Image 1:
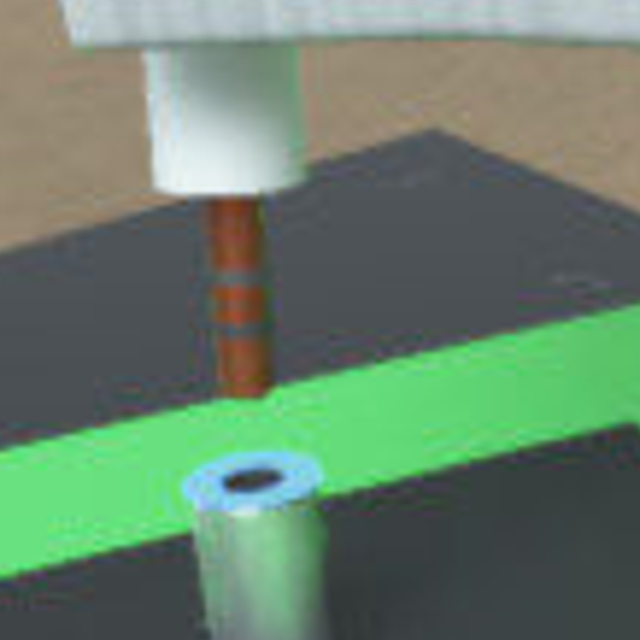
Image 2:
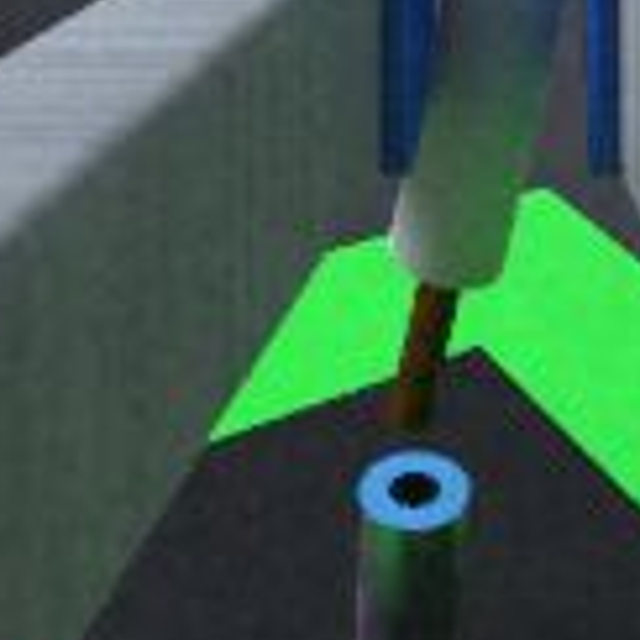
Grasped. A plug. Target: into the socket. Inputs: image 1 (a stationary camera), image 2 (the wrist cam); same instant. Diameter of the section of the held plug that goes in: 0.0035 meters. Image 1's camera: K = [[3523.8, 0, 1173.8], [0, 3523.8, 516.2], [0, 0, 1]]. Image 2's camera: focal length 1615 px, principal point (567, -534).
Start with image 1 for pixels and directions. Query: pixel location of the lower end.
(248, 398)
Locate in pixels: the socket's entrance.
(252, 480)
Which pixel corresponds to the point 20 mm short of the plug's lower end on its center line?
(224, 85)
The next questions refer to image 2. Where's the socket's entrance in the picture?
(414, 490)
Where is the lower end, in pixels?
(408, 421)
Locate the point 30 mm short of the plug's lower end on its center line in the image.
(490, 57)
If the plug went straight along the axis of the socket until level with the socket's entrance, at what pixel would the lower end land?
(404, 496)
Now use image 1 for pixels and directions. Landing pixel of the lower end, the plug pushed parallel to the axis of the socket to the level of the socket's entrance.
(261, 485)
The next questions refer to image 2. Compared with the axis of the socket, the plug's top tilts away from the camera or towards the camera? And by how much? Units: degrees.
Towards, 1°
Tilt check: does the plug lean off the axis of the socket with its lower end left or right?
Left
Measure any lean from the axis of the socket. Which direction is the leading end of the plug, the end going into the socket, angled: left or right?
left
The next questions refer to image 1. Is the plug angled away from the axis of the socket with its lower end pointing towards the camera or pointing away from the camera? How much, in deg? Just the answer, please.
Towards, 8°
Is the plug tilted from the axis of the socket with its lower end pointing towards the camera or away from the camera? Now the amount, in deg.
Towards, 8°
